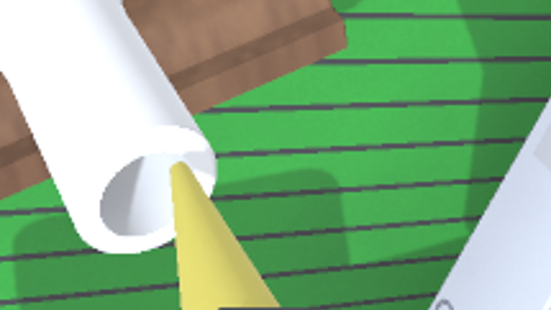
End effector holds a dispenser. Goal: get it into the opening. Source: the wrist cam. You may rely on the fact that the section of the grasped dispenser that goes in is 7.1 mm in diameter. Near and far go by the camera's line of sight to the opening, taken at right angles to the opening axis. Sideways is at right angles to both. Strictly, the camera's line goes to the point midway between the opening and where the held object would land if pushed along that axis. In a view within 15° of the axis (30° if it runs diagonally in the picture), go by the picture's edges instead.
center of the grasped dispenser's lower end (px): [179, 170]
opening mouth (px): [148, 195]
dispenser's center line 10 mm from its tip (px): [213, 271]
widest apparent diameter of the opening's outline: 106 px
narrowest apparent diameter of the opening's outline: 73 px
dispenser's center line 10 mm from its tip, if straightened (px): [240, 273]
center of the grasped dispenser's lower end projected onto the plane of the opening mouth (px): [170, 155]
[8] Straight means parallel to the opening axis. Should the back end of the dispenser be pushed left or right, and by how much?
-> Right, 8°
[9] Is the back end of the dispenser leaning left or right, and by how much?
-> Left, 8°
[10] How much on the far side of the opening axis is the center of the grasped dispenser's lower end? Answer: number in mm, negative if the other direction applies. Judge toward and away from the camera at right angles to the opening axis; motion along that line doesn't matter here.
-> -2.2
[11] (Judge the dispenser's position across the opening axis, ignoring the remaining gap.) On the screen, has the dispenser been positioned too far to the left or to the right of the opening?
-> It has been positioned too far to the right.
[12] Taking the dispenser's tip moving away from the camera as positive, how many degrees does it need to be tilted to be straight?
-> -8°
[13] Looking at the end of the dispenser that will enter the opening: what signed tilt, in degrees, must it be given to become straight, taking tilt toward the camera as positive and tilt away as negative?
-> 8°
